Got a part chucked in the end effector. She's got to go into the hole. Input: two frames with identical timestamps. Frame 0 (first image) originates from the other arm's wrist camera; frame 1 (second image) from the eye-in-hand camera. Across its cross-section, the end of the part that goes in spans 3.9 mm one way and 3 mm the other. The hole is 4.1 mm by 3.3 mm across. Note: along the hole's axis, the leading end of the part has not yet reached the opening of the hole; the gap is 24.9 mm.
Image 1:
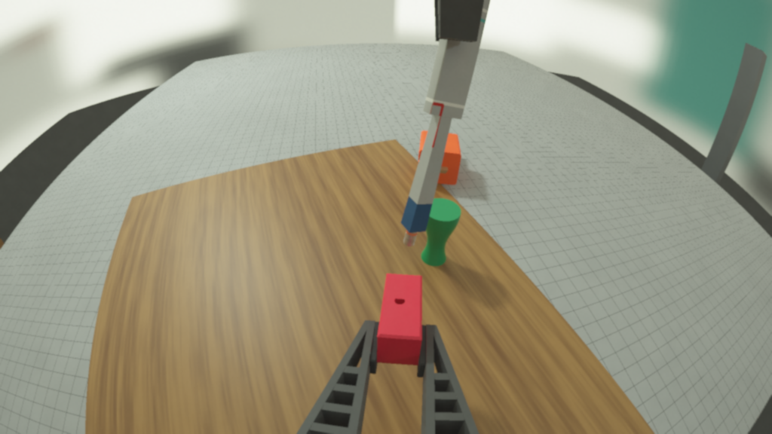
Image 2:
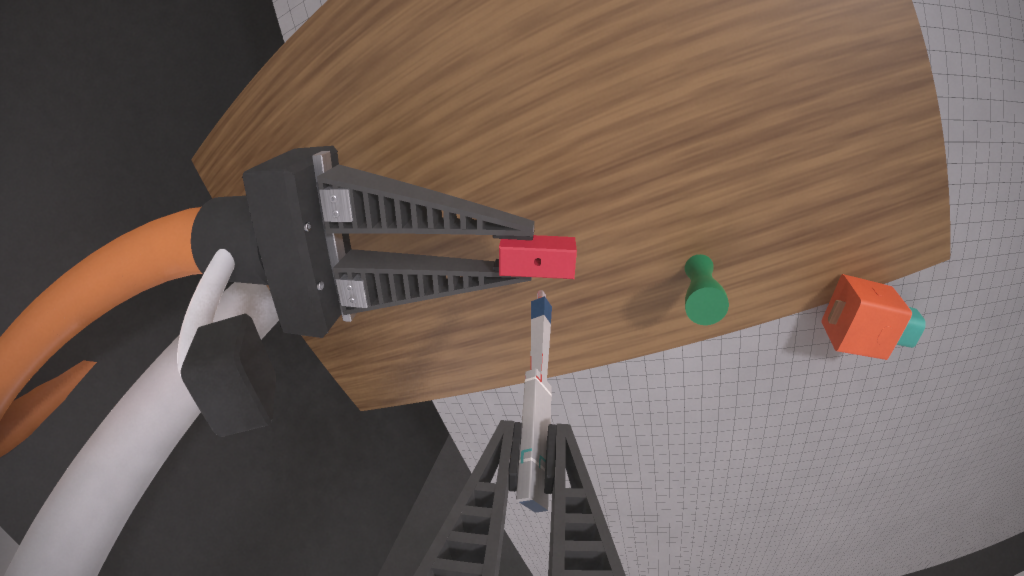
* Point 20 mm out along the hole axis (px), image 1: [402, 258]
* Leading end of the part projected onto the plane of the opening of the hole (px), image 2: [543, 265]
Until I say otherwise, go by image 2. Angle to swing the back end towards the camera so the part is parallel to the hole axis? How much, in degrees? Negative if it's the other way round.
9.8
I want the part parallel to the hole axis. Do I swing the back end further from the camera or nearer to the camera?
Nearer
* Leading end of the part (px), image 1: [408, 243]
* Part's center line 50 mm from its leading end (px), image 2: [538, 391]
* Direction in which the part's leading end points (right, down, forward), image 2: [0.07, -0.64, 0.76]
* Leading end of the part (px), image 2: [541, 293]
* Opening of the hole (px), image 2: [538, 262]
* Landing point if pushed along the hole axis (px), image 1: [404, 297]
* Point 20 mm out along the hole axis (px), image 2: [536, 283]
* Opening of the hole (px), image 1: [399, 300]
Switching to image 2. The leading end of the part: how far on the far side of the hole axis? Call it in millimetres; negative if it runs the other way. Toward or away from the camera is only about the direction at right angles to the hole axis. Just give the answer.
1.8
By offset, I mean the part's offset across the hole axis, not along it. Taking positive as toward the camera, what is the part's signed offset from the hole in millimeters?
-1.8 mm
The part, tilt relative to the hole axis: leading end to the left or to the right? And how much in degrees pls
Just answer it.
Left, 0.5°
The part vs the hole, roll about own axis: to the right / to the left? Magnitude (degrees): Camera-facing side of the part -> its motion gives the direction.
Hard to tell from this view: probably between 46.0° left and 18.0° left. A closer look or another angle would help.
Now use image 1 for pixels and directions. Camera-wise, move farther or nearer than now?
Nearer
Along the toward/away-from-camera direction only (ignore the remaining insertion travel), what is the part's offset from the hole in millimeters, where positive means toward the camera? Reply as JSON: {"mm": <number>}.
{"mm": -2.3}
